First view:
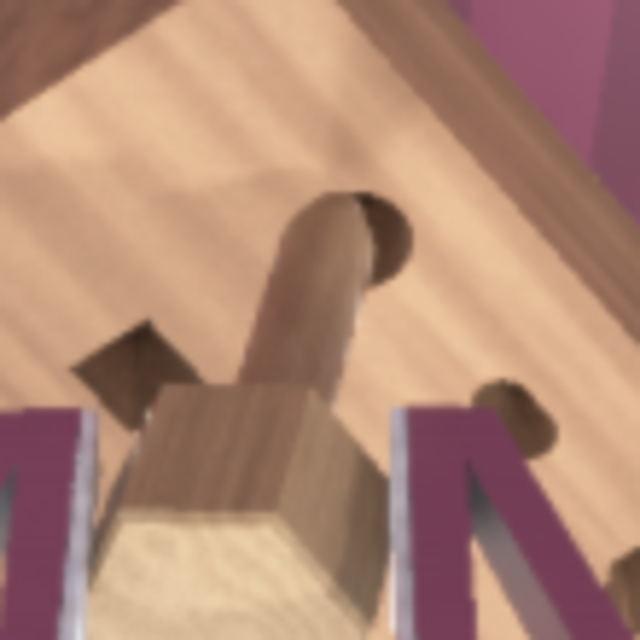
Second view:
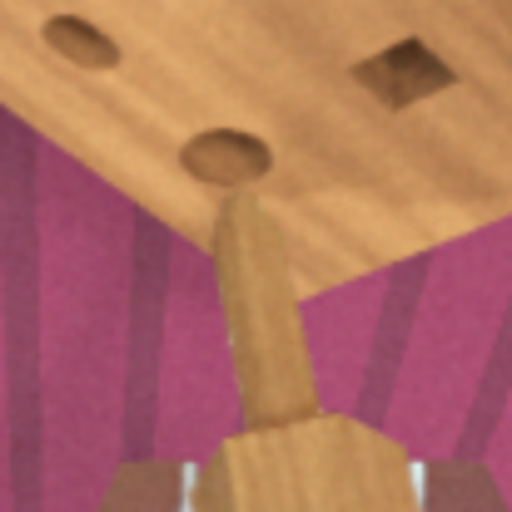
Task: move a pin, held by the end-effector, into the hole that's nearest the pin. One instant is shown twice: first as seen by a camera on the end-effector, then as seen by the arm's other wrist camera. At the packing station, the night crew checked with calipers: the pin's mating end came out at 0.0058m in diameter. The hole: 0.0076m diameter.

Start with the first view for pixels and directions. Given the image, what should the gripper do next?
Swing the pin's back end 11 deg to the right, pivoting on its tip. Move the pin 1.0 mm to the right and 3.6 mm further from the camera. Then guide it straight in.
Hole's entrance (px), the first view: [353, 241]
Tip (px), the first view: [337, 212]
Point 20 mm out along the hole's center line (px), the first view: [357, 460]
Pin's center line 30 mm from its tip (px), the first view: [237, 553]
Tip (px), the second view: [238, 203]
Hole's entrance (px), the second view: [226, 158]
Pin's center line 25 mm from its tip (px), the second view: [294, 467]
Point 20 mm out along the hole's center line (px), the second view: [219, 367]
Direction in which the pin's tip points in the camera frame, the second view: [-0.19, -0.79, 0.59]
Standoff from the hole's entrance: 1.9 mm
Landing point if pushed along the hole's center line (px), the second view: [239, 185]
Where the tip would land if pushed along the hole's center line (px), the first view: [337, 193]

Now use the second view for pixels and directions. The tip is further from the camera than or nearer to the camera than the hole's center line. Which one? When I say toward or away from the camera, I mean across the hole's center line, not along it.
Further

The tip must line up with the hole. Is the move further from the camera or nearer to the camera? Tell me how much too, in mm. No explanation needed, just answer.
Nearer, 3.6 mm
